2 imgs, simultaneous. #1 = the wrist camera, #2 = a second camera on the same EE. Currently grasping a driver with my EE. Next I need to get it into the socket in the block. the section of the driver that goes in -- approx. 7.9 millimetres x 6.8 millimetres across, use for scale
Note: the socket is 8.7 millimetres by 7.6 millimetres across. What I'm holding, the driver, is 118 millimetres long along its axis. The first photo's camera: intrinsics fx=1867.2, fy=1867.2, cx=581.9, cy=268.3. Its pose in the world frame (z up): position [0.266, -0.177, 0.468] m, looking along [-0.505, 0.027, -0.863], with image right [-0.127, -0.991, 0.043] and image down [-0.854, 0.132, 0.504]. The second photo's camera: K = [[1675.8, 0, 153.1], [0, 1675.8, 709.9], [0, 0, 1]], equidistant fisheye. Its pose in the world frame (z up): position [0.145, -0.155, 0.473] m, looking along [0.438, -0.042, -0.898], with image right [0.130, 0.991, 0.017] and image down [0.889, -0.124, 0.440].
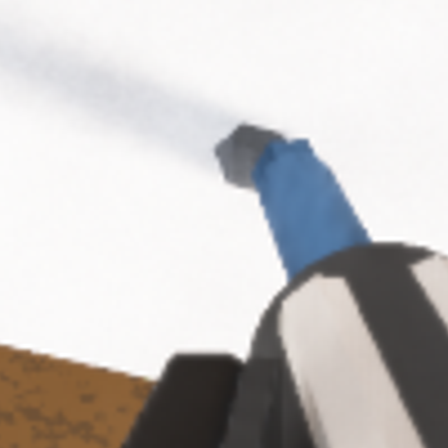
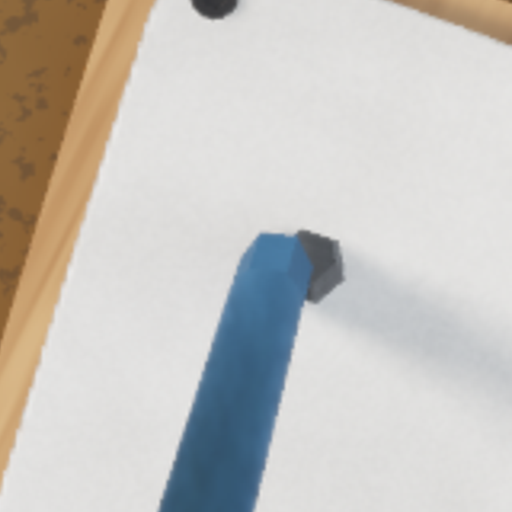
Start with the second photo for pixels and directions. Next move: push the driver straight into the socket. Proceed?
No. Tilt the driver's tail end 11° right and 15° up in the image, pivoting on its tip. Twist it 15° clockwise, as seen from its tail end. Move the driver 3.6 mm right and 0.9 mm down in the image. Then push it straight in.
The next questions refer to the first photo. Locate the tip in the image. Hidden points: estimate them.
(288, 171)
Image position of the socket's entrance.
(254, 159)
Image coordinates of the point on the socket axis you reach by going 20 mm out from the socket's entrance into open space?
(232, 254)
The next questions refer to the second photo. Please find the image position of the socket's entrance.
(308, 266)
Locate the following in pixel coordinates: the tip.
(276, 260)
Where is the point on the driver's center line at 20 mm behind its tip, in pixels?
(252, 348)
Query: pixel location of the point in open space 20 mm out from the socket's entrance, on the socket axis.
(330, 305)
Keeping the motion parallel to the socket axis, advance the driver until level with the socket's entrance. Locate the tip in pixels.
(275, 258)
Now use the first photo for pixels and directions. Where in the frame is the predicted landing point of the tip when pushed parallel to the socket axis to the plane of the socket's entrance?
(290, 166)
